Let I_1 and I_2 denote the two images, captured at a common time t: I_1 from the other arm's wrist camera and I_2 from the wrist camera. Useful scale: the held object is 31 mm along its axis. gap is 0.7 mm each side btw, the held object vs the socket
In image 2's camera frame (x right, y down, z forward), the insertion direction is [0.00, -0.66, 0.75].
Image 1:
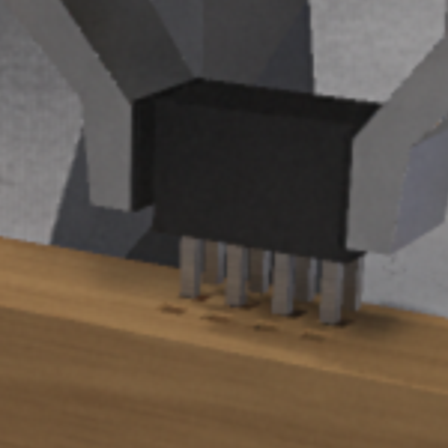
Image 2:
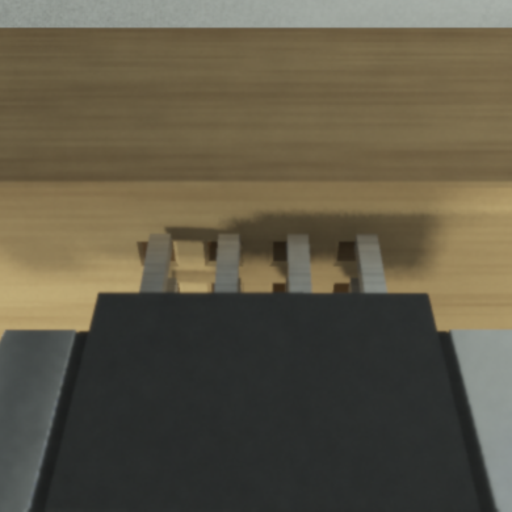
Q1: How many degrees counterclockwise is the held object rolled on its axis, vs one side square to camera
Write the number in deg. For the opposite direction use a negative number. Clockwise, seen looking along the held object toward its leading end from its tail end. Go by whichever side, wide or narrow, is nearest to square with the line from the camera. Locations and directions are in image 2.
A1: 0
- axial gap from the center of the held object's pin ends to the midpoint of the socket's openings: 1.3 mm
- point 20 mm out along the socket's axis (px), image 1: [259, 188]
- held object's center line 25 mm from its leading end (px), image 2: [262, 476]
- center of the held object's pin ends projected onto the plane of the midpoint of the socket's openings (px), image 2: [263, 254]
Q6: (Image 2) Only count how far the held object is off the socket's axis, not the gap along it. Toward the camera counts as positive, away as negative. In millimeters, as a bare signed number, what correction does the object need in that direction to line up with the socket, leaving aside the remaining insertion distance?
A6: -3.9
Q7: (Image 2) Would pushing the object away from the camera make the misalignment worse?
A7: No
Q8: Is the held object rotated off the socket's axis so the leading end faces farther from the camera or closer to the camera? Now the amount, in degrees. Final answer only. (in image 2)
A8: 0°
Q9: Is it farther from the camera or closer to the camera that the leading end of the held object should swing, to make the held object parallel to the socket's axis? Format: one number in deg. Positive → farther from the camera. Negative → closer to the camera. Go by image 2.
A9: 0
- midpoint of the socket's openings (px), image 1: [253, 314]
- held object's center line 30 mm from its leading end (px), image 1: [278, 109]
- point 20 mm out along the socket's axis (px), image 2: [254, 429]
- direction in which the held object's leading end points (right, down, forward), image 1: [-0.03, 0.92, 0.39]
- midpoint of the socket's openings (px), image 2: [256, 274]
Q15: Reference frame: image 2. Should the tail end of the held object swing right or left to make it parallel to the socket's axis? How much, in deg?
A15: 0°
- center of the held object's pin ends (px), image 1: [270, 301]
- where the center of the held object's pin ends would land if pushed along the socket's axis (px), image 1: [269, 309]
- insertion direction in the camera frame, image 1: [-0.03, 0.92, 0.39]
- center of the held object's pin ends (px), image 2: [263, 263]
